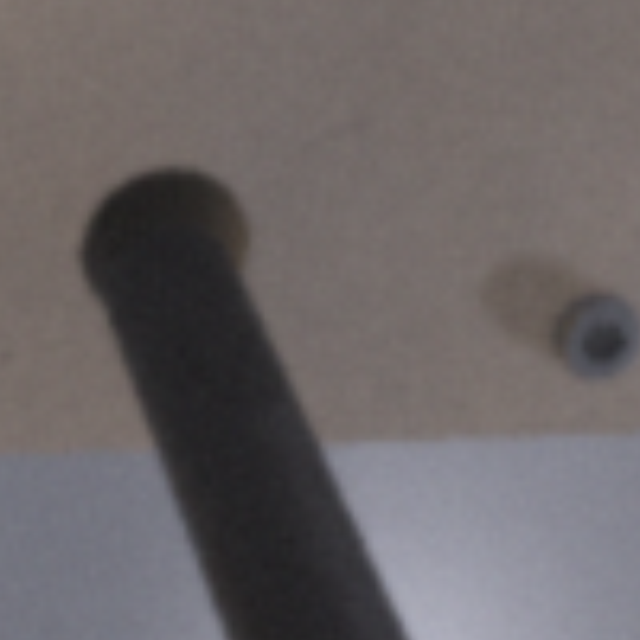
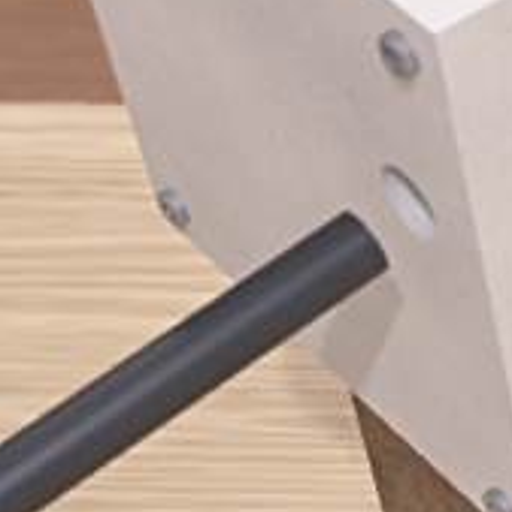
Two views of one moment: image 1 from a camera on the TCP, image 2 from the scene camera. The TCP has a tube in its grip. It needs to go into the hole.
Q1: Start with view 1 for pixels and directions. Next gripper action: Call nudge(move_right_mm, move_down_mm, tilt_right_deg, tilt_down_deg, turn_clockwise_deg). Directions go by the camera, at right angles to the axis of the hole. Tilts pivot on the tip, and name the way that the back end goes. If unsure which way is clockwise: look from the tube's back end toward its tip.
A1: nudge(0.9, -0.1, 5, 0, 0)
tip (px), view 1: (170, 288)
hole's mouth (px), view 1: (165, 248)
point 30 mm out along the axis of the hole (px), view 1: (337, 513)
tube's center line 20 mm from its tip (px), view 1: (244, 466)
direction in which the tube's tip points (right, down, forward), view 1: [0.00, -0.41, 0.91]
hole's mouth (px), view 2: (410, 204)
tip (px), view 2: (366, 240)
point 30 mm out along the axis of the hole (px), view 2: (105, 387)
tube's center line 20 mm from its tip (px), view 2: (169, 375)
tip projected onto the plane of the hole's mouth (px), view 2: (412, 212)
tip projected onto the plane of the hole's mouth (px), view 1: (146, 250)
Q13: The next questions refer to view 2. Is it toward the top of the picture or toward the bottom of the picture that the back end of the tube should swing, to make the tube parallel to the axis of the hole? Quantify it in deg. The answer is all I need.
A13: 3° up
